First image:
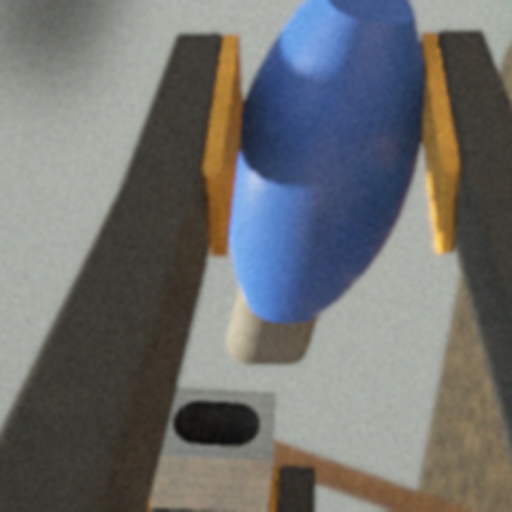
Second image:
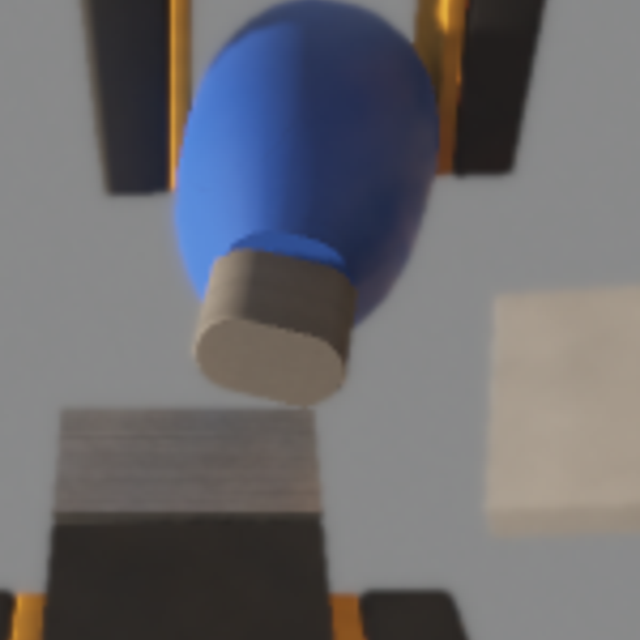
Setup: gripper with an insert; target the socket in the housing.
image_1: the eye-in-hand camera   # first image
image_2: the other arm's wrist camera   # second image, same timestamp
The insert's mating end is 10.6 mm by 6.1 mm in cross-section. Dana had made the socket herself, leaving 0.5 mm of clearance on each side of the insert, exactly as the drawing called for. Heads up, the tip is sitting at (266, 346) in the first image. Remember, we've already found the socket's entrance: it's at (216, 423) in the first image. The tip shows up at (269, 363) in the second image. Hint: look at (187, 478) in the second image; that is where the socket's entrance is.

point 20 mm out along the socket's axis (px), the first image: (225, 313)
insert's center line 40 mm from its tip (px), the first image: (342, 88)
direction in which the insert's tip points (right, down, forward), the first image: [-0.25, 0.85, 0.46]
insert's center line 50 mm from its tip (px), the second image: (327, 58)
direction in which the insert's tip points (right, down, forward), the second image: [-0.13, 0.59, -0.80]
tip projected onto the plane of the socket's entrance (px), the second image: (276, 486)
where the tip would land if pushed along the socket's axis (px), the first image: (258, 421)
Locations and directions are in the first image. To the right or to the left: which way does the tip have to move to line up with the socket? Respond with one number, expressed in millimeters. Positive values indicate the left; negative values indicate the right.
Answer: 5.5
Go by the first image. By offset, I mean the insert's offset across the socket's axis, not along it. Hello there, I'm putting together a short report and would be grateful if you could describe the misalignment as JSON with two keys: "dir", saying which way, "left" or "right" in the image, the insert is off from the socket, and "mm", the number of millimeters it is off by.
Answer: {"dir": "right", "mm": 5.5}
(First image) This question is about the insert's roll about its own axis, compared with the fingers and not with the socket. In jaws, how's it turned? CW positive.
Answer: -11°
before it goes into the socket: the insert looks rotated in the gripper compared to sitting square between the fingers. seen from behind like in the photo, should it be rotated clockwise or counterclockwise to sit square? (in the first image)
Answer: clockwise
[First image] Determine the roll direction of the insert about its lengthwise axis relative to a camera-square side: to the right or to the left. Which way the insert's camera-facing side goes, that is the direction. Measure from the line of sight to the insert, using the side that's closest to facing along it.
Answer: right
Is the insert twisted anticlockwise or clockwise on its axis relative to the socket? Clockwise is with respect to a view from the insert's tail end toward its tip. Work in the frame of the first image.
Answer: anticlockwise
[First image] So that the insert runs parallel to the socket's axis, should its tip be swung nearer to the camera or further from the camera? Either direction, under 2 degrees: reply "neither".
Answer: neither
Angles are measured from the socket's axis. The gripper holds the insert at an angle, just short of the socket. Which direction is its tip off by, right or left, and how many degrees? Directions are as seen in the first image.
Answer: Left, 8 degrees
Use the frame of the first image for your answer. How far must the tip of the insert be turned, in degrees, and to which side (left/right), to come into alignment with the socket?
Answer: 8 degrees, right
